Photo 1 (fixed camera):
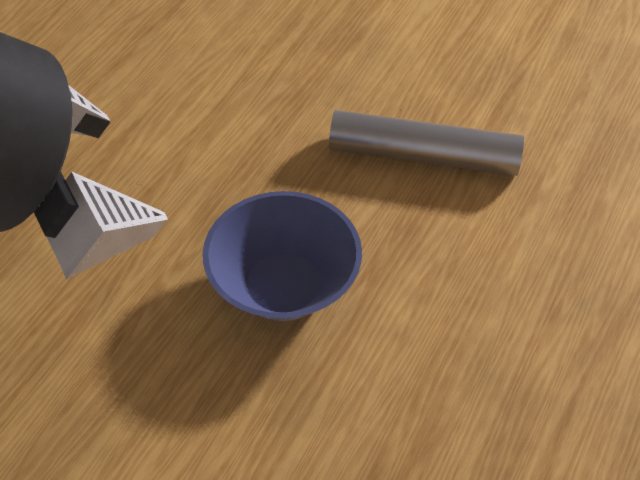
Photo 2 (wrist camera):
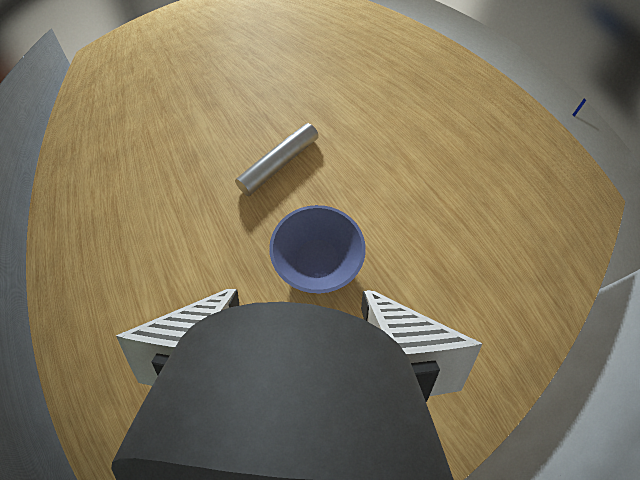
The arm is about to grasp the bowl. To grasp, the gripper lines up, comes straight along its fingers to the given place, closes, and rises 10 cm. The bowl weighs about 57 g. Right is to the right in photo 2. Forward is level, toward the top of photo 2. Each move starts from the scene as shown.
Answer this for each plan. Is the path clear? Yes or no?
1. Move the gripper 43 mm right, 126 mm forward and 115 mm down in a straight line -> No
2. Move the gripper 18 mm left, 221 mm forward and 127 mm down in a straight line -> No
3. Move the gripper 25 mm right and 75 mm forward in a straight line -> Yes
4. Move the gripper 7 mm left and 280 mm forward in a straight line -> Yes
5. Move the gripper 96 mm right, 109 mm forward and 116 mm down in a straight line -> No
